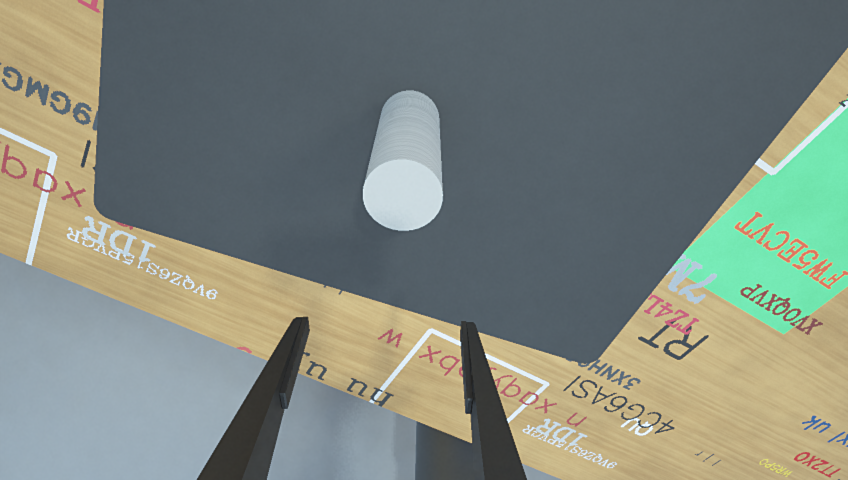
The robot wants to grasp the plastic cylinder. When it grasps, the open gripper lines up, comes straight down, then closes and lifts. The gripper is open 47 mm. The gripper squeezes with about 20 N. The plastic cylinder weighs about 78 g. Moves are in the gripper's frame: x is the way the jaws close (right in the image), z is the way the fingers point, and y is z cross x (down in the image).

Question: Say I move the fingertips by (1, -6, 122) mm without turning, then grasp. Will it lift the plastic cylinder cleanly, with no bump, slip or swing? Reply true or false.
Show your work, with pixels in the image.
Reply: Open fingertips: (357, 151) and (451, 154)
Their height above the table: 48 mm
Way in: clear.
The fingers overlap it by 48 mm from their tips.
Width at the pads: 33 mm
Once gripped, the pads press on it head-on.
Weight: about 78 g
Center of mass: (406, 152), 1 mm horizontally from the middle of where it's gripped
The pads can hold that.
Answer: true
